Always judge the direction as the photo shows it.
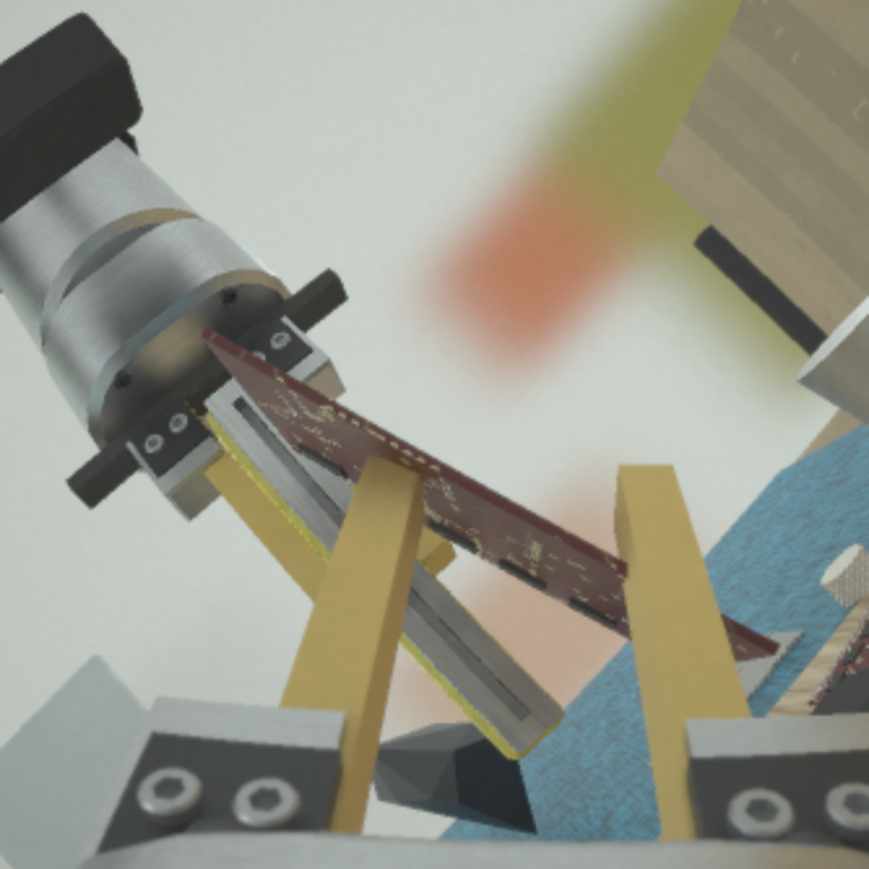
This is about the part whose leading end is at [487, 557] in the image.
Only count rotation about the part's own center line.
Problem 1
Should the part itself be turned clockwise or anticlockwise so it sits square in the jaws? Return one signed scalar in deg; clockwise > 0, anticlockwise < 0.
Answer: -28
